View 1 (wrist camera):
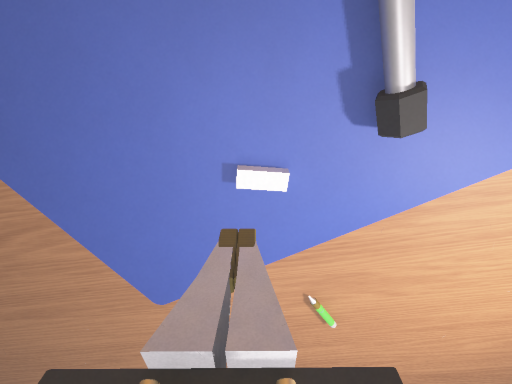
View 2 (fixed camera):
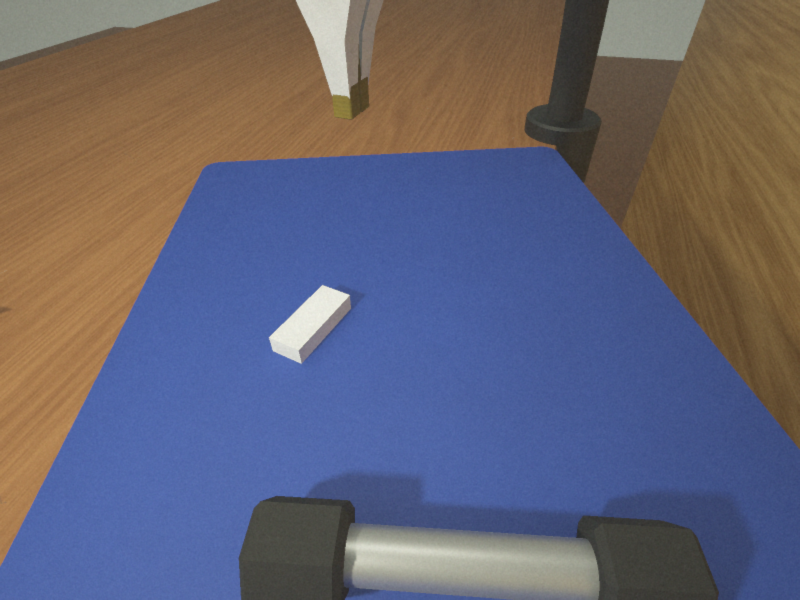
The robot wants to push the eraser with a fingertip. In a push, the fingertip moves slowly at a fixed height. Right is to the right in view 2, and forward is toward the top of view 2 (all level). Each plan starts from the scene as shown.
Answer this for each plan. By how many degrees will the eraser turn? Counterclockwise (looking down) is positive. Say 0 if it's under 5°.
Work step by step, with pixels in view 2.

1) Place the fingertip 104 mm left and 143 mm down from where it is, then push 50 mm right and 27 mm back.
Center of mass: (312, 322)
Path: (220, 321) to (284, 349)
Looking along the push, its line passes 29 mm right of the center of mass.
Pushing on the right turns it counterclockwise.
Answer: 22

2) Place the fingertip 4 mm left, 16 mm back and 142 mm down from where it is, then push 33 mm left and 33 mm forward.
Center of mass: (312, 322)
Path: (360, 336) to (318, 304)
Looking along the push, its line passes 14 mm right of the center of mass.
Pushing on the right turns it counterclockwise.
Answer: 36

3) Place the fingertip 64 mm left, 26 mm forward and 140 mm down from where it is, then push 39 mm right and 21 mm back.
Center of mass: (312, 322)
Path: (283, 293) to (333, 312)
Looking along the push, its line passes 13 mm left of the center of mass.
Pushing on the left turns it clockwise.
Answer: -38
